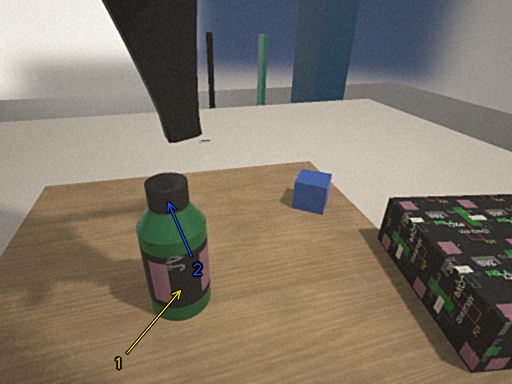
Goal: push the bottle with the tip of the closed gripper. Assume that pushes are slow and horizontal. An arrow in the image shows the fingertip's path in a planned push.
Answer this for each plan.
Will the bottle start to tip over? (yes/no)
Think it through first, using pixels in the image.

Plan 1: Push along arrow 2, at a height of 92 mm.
Center of mass: (176, 253)
Path: (191, 256) to (168, 203)
The push is 92 mm up, and the edge of the base is 24 mm past the center of mass.
Tipping takes table friction over about 0.3, and most tables have more.
Answer: yes
